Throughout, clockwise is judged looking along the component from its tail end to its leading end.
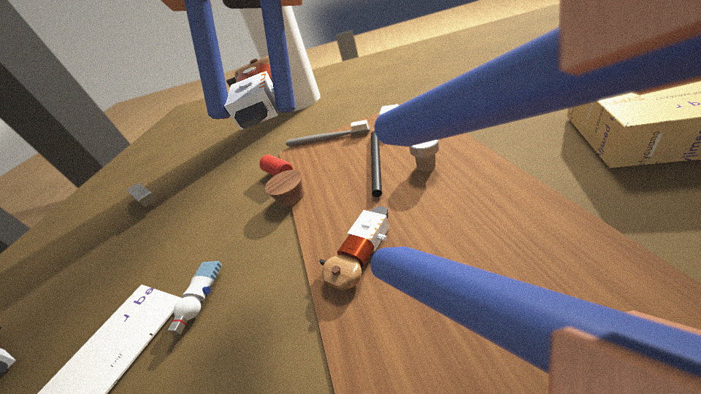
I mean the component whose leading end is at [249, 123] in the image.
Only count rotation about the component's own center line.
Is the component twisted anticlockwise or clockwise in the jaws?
Clockwise
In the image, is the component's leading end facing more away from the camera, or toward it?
Toward
